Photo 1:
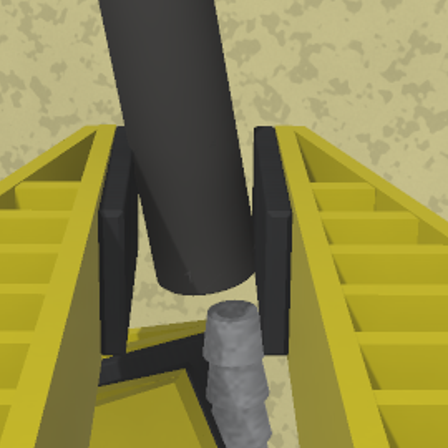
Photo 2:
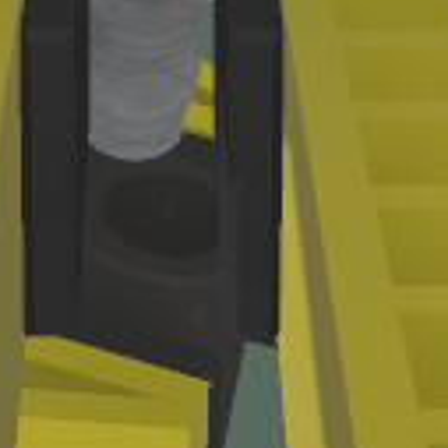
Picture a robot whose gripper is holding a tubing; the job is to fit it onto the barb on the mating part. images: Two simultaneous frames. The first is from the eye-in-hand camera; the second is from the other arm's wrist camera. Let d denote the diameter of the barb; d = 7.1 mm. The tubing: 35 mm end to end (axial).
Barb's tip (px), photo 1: x=232, y=310
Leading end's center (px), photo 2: x=167, y=214
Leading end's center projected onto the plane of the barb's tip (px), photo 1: x=210, y=299
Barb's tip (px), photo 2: x=132, y=127
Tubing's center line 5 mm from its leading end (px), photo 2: x=155, y=281
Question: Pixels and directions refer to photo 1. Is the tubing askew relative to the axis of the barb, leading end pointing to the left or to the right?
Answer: Right
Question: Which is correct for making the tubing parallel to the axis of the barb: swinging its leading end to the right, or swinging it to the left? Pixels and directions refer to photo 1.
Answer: Left
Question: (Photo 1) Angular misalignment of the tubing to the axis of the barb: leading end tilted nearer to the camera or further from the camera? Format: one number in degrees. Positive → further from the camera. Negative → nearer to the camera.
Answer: 3
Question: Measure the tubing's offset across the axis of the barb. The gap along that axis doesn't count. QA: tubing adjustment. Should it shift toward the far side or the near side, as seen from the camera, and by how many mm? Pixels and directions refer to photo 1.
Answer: Near side, 3 mm
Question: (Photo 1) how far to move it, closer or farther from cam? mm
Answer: closer, 3 mm
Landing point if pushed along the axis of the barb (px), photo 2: x=171, y=168
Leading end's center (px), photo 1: x=208, y=271
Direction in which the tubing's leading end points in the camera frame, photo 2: [0.14, -0.83, -0.55]
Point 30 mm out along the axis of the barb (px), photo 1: x=215, y=43
